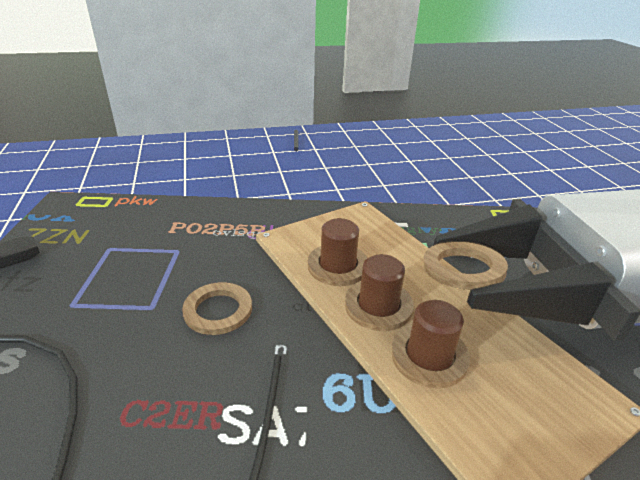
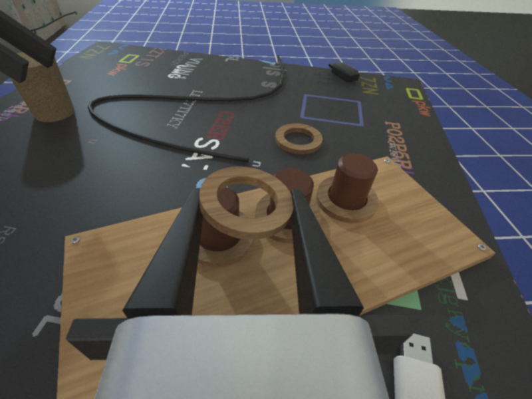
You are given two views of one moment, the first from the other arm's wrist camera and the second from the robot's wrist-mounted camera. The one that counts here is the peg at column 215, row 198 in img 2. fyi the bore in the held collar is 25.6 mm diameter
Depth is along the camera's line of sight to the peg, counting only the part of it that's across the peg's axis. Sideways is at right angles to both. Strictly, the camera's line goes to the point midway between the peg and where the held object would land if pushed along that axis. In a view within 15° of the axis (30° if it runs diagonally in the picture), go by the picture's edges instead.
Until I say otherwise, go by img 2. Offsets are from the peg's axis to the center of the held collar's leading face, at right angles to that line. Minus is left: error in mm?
13.6 mm
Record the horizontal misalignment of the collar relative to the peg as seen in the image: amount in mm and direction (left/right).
13.6 mm right
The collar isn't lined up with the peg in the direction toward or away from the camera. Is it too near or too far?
Too near
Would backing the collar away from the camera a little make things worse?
No
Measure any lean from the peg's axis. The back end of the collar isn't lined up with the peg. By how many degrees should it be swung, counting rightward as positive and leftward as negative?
-9°
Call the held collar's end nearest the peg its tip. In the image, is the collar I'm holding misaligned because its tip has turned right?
No
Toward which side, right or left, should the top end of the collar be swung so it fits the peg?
left
